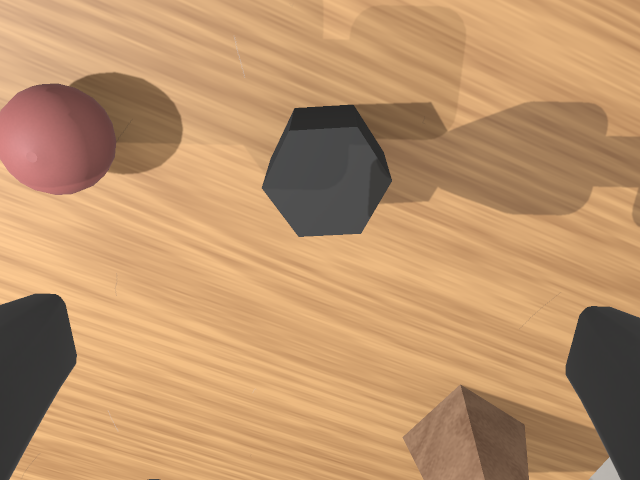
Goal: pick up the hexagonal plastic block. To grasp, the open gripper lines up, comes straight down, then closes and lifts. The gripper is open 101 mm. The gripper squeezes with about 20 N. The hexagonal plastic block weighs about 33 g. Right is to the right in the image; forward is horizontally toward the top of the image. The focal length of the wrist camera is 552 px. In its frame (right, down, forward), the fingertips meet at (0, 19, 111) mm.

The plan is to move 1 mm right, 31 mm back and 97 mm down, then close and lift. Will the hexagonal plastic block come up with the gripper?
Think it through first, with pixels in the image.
Open fingertips: (196, 246) and (459, 252)
Their height above the table: 11 mm
Way in: clear.
Between the pads: nothing. They close 6 mm to the side of it.
Answer: No

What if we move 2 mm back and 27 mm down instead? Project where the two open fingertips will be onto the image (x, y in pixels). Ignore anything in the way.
(119, 272) and (526, 281)

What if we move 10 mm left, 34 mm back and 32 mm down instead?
(107, 362) and (467, 370)

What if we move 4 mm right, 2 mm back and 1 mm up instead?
(90, 343) and (591, 355)
